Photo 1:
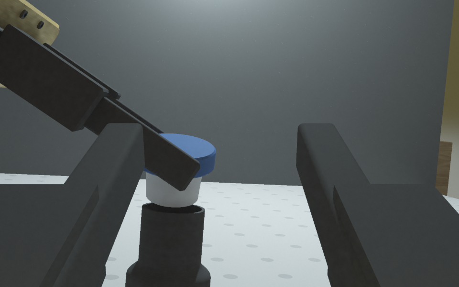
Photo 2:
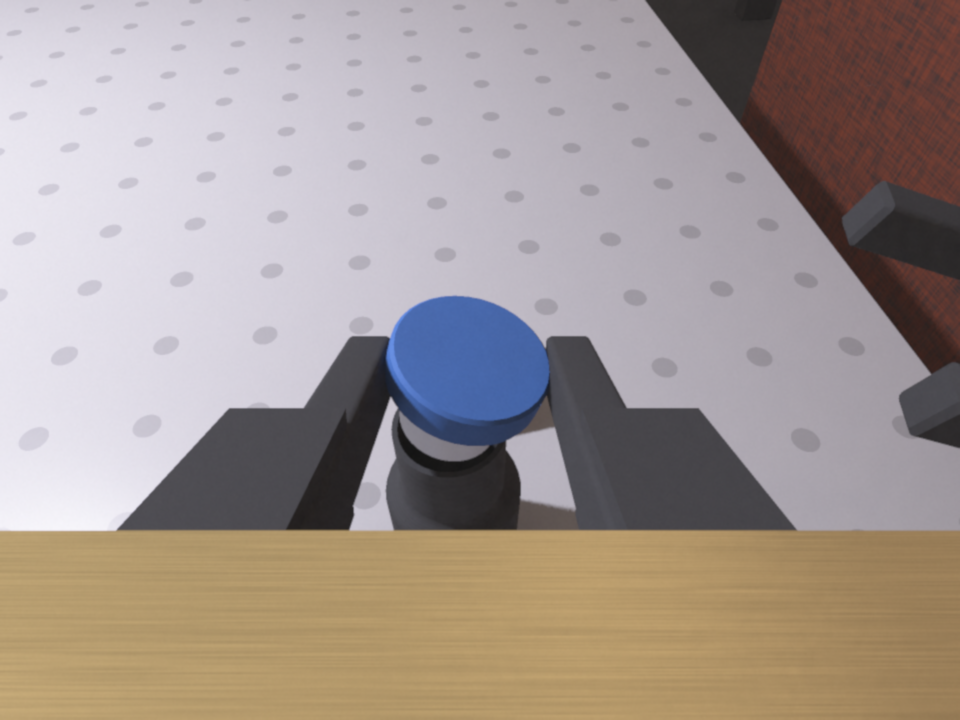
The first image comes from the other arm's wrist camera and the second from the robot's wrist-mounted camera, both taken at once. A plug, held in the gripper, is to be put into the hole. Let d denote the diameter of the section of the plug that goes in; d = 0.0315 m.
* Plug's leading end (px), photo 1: (172, 196)
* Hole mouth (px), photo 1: (173, 207)
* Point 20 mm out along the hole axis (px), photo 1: (176, 172)
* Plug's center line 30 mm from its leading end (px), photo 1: (176, 146)
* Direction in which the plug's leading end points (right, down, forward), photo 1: [-0.12, 0.95, 0.31]
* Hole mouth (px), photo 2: (449, 426)
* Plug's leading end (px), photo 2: (448, 417)
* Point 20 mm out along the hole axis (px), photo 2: (446, 387)
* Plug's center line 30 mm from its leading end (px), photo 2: (472, 355)
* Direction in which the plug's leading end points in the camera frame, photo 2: [-0.25, 0.62, 0.74]
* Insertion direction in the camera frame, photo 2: [0.00, 0.63, 0.77]
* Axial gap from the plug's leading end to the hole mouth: 6.5 mm
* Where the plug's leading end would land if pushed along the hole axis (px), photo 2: (449, 429)
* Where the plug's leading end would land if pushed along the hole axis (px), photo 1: (171, 207)
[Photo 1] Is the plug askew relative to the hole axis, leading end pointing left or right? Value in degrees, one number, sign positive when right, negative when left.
-1
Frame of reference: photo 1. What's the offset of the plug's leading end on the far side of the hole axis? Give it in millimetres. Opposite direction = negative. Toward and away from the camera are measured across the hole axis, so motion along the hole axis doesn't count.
-0.1
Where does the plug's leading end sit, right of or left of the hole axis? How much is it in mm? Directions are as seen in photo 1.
Left, 1.4 mm
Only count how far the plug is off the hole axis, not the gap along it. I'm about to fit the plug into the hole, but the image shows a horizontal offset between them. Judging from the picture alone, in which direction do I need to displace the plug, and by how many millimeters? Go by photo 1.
Right, 1.4 mm.
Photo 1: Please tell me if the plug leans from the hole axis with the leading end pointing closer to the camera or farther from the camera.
Farther
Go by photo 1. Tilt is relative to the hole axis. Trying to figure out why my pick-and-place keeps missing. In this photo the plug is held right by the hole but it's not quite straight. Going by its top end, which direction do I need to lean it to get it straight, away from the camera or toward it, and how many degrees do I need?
Away from the camera, 15°
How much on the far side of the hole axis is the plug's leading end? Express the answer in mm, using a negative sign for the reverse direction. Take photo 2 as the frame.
-1.4
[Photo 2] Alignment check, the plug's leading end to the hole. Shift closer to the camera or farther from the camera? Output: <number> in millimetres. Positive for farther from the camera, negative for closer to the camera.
1.4
